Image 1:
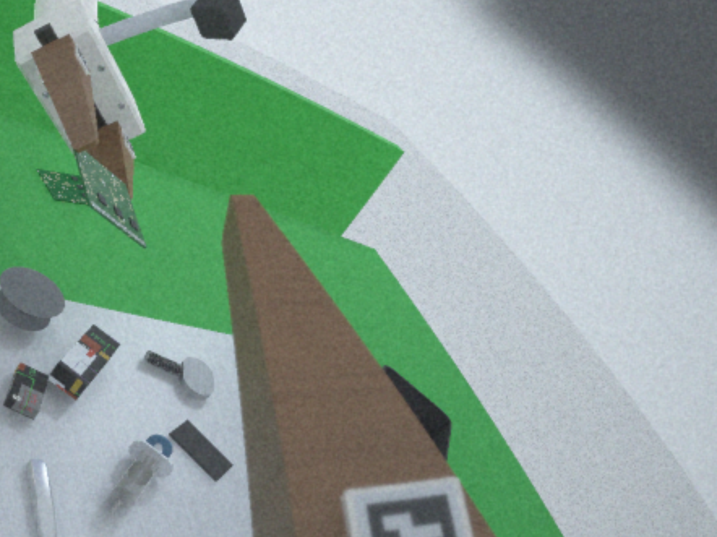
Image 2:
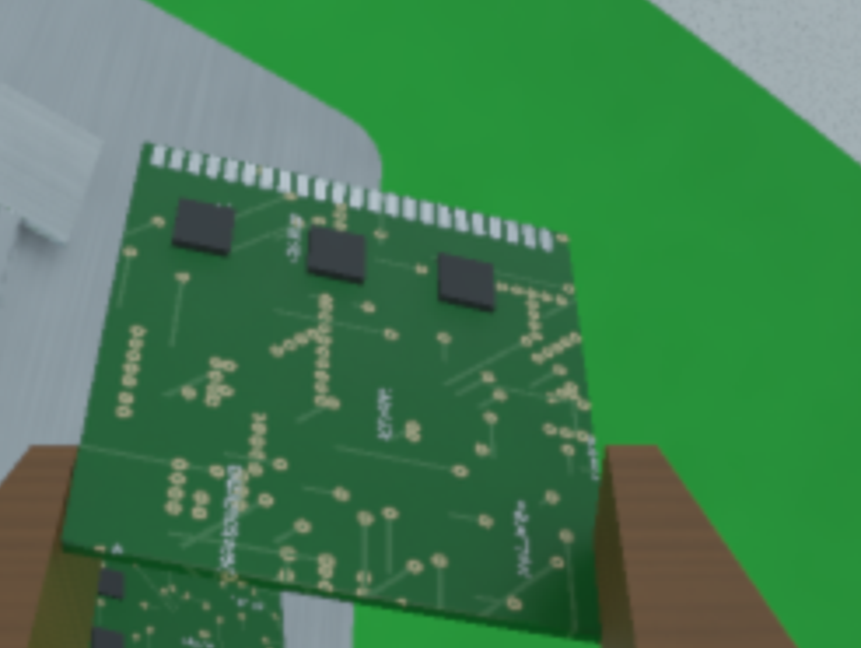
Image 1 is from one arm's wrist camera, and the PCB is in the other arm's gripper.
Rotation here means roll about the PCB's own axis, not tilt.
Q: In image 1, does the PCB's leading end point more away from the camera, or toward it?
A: Toward
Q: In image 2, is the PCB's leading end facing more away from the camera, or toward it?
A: Away
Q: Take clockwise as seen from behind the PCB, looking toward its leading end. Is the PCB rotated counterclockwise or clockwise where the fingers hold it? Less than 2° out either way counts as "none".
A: Clockwise
